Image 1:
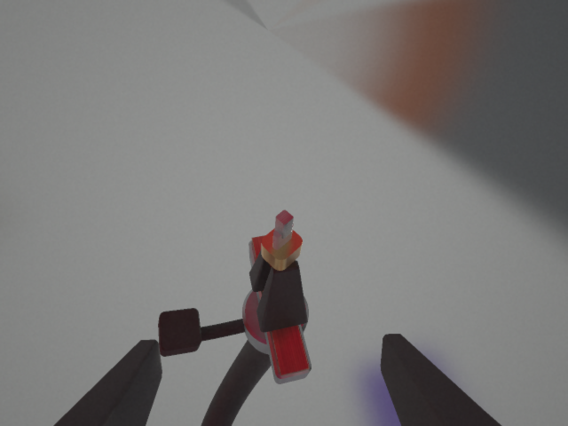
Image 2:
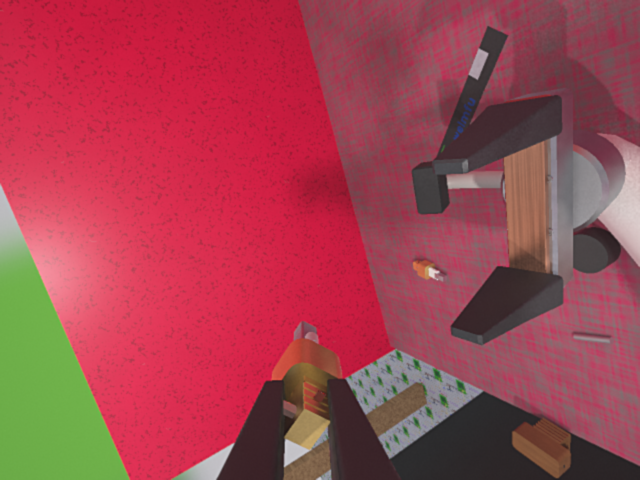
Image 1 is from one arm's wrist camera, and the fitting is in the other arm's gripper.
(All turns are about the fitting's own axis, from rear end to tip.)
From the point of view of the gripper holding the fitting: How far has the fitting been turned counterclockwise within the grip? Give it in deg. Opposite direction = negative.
-31.8
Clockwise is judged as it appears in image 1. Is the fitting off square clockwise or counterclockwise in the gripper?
Counterclockwise
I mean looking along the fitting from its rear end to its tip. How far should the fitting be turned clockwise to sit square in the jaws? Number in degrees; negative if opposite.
-31.8
